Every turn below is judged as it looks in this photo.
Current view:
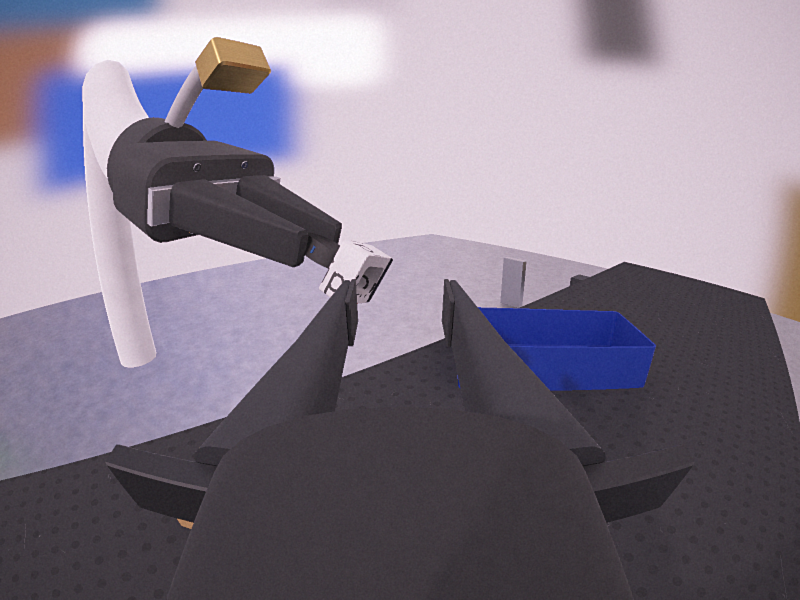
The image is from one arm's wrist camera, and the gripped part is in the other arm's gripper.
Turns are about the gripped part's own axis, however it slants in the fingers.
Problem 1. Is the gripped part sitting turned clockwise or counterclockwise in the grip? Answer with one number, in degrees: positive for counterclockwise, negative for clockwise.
-17
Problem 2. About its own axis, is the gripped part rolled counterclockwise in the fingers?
no
